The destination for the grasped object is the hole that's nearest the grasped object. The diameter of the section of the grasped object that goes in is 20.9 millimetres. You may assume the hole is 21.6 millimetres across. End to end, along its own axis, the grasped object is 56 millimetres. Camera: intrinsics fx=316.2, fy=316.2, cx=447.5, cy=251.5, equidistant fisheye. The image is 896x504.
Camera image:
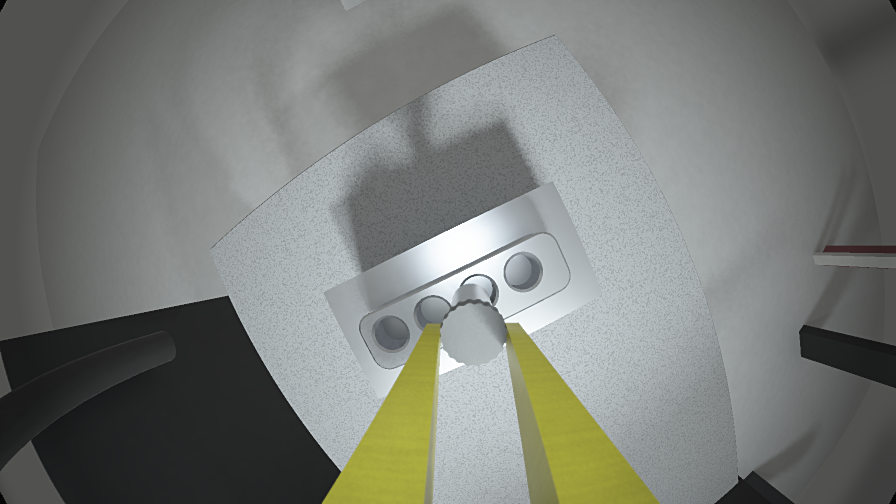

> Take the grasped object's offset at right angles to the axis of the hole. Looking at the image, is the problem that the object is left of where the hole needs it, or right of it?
It's left of it.
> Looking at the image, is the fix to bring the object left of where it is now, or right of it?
The fix is to bring it right.
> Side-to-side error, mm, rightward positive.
-5.2 mm
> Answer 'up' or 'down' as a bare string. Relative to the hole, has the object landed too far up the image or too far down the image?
down
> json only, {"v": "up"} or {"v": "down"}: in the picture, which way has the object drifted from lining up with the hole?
{"v": "down"}
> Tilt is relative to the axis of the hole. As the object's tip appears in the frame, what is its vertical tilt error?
Tip tilted up
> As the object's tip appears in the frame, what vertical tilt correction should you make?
Tip tilted down
